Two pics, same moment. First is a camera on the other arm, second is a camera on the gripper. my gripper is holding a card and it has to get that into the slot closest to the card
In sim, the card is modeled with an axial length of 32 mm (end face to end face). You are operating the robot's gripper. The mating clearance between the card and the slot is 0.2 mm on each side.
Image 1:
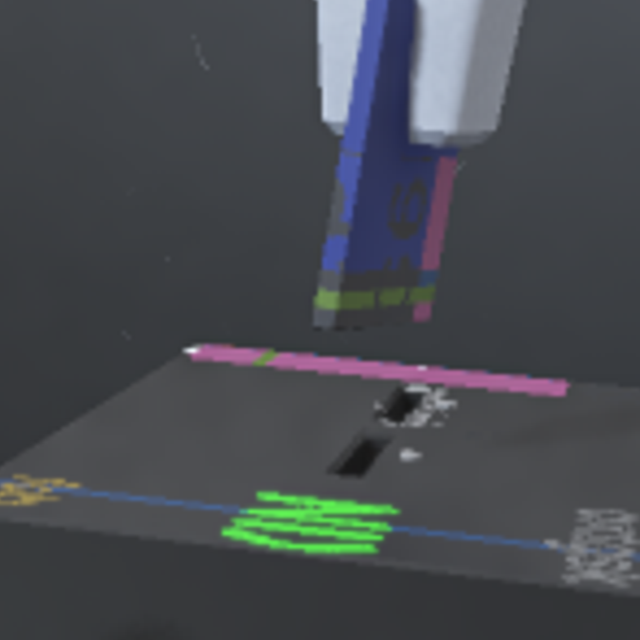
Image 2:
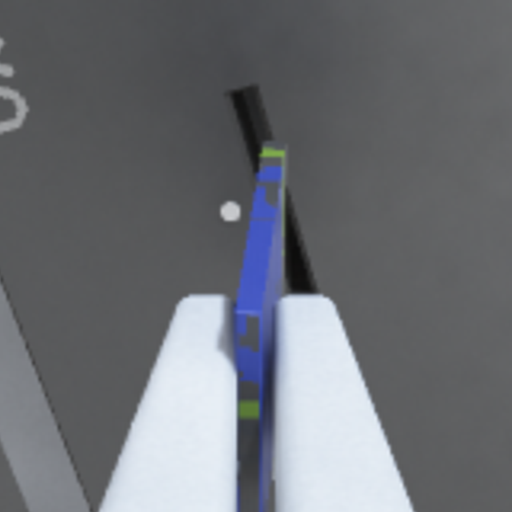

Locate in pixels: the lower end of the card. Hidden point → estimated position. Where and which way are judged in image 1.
[372, 323]

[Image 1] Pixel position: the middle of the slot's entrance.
[362, 452]

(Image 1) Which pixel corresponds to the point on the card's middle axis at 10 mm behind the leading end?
[390, 220]

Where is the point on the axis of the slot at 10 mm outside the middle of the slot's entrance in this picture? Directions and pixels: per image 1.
[370, 349]

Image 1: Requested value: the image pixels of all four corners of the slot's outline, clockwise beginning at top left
[366, 430], [390, 433], [357, 476], [330, 473]

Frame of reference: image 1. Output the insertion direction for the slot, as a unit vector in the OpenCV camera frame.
[-0.07, 0.99, 0.12]

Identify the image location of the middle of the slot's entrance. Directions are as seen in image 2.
[273, 200]

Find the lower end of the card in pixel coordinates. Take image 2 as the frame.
[274, 252]

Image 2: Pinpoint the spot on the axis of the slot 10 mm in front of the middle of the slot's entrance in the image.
[274, 241]

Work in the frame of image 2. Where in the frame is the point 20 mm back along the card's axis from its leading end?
[259, 360]

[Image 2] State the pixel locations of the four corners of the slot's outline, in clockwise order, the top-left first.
[230, 96], [253, 90], [314, 297], [292, 302]

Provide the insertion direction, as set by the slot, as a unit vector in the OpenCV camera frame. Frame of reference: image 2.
[0.00, -0.49, 0.87]

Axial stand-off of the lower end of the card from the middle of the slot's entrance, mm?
12.5 mm

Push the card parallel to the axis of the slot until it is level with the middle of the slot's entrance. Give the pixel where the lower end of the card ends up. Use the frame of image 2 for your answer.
[273, 199]

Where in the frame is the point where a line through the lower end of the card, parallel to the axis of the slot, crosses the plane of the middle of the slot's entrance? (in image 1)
[362, 452]

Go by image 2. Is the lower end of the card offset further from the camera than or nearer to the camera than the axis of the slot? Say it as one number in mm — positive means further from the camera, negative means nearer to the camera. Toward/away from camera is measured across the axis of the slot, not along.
0.0

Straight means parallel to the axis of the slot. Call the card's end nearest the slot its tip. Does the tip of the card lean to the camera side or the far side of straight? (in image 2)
It leans to the camera side, by 2°.

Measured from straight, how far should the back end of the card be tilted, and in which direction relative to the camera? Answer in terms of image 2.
2°, toward the camera

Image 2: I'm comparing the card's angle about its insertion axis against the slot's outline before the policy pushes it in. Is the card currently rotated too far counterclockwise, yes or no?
No.

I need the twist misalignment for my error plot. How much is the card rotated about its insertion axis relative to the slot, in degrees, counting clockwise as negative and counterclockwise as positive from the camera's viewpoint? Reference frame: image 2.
-16°

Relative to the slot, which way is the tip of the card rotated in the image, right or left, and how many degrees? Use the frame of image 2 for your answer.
Right, 4 degrees

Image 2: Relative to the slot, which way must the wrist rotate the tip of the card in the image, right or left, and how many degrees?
Left, 4 degrees
